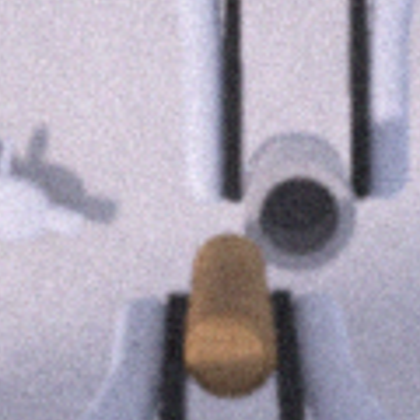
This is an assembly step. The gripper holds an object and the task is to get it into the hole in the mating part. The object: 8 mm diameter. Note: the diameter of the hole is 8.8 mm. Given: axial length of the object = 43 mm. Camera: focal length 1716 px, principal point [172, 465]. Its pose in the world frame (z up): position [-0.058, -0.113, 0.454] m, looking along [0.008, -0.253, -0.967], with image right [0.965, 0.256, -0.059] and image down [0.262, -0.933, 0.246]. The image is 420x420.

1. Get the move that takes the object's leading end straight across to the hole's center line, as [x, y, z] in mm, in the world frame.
[6.1, 6.9, 0.3]

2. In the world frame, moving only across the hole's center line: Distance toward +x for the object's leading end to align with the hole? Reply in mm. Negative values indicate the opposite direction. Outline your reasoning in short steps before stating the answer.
Move to the right ≈ 7.6 mm, along [0.97, 0.25, -0.01]
Move toward the bottom of the picture ≈ -5.1 mm, along [0.25, -0.96, -0.08]
x: 7.6 × 0.97 + -5.1 × 0.25 = 6.1 mm
=> +6.1

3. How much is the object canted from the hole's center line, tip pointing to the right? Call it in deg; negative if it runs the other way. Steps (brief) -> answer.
Tip at [228, 267]
30 mm back along its center line: [230, 326]
If it were straight, that would be at [222, 335]
The difference has a component of 7.2 px to the right
At about 10.78 px/mm, that's 7.2 / 10.78 = 0.7 mm
Its rear end leans asin(0.7 / 30) = 1° that way, so its tip points to the left
=> -1

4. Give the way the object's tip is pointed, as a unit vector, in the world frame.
[-0.04, 0.04, -1.00]

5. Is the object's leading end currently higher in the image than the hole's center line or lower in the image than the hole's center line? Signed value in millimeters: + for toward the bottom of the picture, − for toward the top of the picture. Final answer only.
+5.1

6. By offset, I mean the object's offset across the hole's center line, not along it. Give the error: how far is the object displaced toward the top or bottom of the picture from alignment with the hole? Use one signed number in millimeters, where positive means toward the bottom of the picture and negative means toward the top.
+5.1 mm
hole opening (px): [299, 216]
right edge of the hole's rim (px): [339, 216]
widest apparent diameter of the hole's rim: 81 px
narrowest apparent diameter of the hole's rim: 79 px
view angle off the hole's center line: 10°
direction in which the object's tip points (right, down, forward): [0.03, -0.29, 0.96]
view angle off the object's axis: 11°

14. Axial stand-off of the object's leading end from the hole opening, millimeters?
Hard to tell when looking along the axis: roughly 0 to 12 mm. A look from the side would settle it.
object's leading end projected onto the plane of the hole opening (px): [229, 261]
